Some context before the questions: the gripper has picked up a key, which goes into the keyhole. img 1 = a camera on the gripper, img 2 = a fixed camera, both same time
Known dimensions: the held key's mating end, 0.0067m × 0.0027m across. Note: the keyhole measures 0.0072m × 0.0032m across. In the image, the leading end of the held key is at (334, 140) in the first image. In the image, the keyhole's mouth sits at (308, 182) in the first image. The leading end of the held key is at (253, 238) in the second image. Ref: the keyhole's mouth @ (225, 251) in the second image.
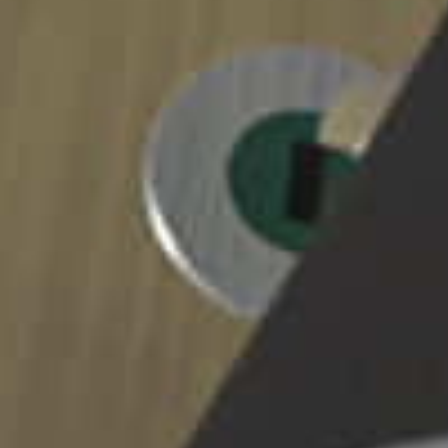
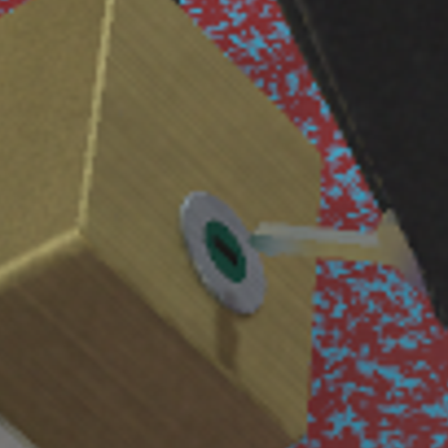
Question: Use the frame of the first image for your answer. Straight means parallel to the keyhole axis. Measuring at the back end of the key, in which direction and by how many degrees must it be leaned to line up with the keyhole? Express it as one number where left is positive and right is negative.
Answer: +23°
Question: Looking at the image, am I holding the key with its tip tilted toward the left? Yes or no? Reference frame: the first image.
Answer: Yes
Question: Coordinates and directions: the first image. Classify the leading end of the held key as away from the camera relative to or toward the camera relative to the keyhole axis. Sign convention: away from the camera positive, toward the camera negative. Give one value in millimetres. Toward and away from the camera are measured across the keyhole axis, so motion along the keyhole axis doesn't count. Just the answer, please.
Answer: 0.2
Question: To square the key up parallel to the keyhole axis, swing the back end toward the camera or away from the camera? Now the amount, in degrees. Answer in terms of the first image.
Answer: 20° toward
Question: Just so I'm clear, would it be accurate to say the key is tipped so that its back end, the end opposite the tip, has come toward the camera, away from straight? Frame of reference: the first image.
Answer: No
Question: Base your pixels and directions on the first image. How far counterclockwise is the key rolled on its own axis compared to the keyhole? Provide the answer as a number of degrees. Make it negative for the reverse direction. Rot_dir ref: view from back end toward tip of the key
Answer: 0
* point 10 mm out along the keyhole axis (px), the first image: (346, 118)
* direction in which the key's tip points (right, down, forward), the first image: [-0.79, 0.50, 0.35]
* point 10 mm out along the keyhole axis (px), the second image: (269, 229)
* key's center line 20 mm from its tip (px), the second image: (338, 247)
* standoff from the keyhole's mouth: 6.3 mm
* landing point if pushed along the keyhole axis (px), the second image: (226, 252)
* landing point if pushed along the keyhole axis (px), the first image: (310, 181)
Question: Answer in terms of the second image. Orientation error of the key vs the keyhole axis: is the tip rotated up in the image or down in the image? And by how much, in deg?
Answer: 24° up
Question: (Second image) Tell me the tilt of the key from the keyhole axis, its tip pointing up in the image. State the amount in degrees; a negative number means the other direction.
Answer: 24
